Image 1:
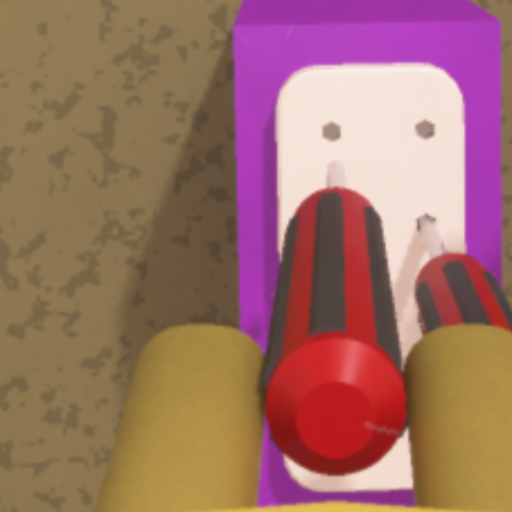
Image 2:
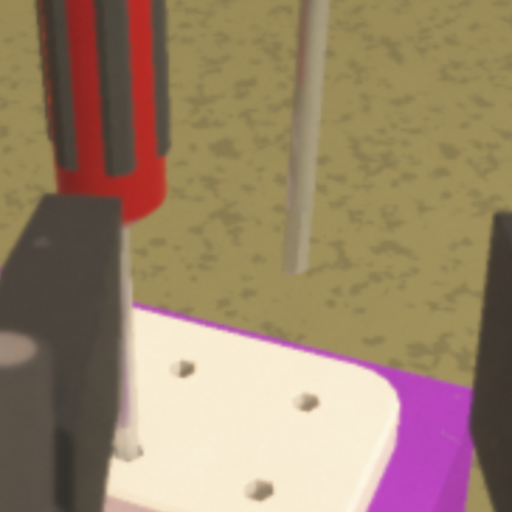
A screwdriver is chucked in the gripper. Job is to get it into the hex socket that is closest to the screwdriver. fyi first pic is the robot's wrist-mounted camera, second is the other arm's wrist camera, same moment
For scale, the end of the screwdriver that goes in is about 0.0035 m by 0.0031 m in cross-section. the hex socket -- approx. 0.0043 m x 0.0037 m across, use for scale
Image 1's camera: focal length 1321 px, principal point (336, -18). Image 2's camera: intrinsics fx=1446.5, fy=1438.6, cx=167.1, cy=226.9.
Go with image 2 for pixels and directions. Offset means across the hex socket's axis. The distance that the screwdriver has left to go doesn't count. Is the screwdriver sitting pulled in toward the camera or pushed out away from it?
Pushed out away from the camera, 0.7 mm.
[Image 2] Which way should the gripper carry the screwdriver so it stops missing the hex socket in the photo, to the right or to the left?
It should carry it to the right.
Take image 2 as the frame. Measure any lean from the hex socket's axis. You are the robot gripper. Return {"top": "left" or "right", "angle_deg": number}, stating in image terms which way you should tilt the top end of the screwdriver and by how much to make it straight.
{"top": "left", "angle_deg": 2}
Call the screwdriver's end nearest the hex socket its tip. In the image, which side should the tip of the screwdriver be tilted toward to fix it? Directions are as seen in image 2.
Right
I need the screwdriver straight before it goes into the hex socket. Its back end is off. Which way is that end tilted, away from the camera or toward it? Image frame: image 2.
Away from the camera.
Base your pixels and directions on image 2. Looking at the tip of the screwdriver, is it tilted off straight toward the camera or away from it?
Toward
